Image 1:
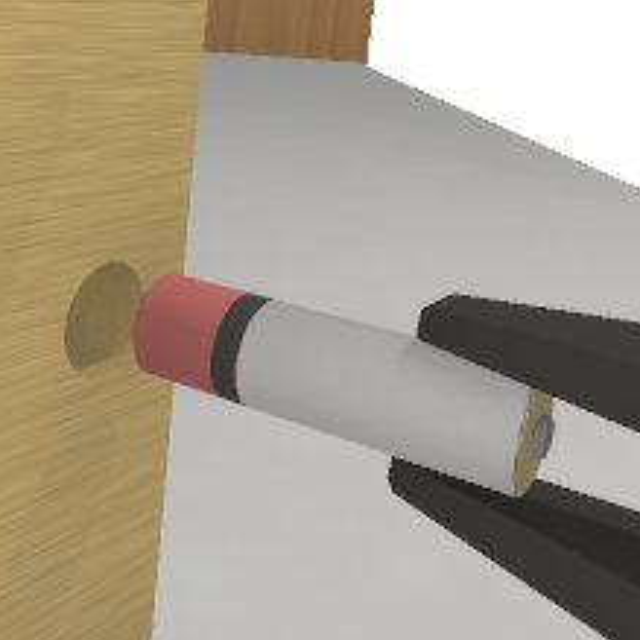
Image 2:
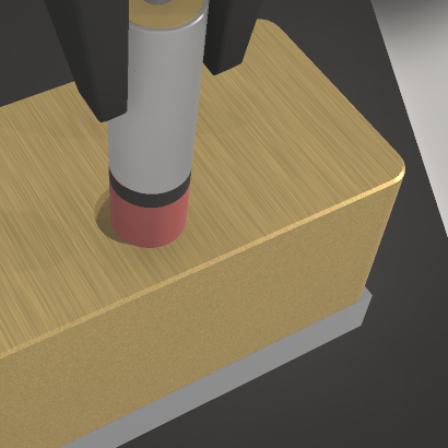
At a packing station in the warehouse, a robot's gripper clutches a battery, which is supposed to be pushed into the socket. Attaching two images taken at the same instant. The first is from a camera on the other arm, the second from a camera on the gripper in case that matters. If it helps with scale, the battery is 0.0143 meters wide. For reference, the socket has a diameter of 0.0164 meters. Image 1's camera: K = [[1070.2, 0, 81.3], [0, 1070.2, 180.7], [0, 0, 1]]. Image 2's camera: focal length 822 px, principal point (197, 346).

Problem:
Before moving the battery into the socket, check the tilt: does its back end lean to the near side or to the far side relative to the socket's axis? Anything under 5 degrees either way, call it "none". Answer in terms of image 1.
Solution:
none
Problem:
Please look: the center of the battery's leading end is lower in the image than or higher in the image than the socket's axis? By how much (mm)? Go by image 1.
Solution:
2.1 mm higher
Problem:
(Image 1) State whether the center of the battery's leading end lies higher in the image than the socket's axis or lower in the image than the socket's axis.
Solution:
Higher
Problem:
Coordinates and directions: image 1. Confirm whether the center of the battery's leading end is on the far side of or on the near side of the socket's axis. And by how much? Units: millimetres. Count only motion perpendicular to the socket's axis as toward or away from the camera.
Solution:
5.7 mm to the far side
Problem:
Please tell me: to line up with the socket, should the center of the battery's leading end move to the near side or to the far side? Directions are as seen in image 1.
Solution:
Near side
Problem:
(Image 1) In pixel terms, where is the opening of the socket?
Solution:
(105, 319)
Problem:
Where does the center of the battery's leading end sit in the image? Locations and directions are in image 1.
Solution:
(160, 322)
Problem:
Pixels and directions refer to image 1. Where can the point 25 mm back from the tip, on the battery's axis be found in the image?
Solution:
(327, 372)
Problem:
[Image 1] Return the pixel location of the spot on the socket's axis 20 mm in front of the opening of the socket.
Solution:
(225, 362)
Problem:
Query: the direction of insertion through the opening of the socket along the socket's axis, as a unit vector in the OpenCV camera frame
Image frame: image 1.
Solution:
[-0.74, -0.18, 0.65]
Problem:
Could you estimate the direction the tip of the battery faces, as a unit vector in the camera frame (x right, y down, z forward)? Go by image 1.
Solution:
[-0.79, -0.17, 0.59]
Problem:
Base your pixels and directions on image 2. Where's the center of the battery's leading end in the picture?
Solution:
(148, 217)
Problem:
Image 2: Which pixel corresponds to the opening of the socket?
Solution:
(135, 212)
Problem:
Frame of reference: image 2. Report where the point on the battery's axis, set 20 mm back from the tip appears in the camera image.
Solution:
(151, 145)
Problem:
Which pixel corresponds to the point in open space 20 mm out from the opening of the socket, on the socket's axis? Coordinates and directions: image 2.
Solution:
(132, 136)
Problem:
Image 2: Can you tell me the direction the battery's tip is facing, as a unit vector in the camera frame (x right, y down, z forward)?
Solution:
[-0.07, 0.46, 0.88]
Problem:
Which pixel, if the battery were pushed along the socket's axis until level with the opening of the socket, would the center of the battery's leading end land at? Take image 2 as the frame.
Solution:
(148, 234)
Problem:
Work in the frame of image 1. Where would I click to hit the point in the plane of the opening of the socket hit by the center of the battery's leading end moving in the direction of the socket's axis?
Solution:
(133, 313)
